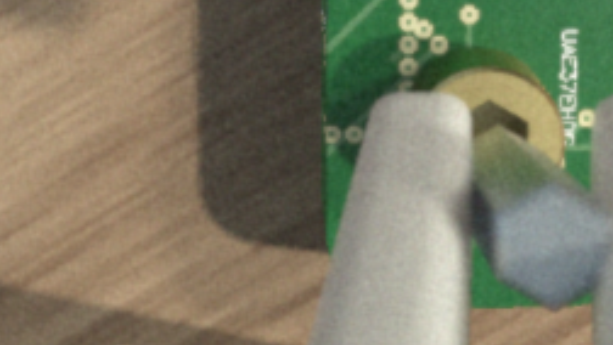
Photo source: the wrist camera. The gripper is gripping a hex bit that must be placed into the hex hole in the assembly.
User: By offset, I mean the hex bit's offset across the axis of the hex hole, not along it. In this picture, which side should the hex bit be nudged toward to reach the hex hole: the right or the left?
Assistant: It should be nudged toward the right.

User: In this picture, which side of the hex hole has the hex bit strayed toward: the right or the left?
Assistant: It has strayed toward the left.

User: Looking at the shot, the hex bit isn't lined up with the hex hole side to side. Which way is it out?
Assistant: Left

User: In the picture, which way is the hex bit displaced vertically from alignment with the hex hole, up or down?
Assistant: Up

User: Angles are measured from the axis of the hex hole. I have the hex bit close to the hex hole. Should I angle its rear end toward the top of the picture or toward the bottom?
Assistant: Bottom
